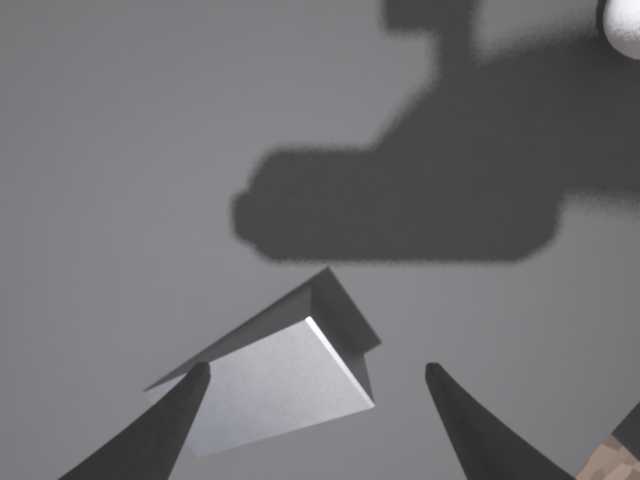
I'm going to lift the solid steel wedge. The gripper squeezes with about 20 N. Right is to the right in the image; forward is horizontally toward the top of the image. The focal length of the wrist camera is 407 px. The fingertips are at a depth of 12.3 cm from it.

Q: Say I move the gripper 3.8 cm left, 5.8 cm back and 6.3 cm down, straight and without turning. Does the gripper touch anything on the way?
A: Yes.

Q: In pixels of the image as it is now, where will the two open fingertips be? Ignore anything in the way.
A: [172, 411] and [306, 411]

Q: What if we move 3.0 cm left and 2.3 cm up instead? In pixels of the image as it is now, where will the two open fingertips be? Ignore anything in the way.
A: [67, 420] and [329, 420]

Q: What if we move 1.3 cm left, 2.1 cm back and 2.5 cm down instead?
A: [196, 387] and [370, 387]

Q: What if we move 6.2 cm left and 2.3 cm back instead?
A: [15, 436] and [222, 436]

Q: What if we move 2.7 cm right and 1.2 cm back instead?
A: [298, 405] and [508, 405]

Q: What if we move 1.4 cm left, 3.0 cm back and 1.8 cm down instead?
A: [190, 420] and [370, 420]
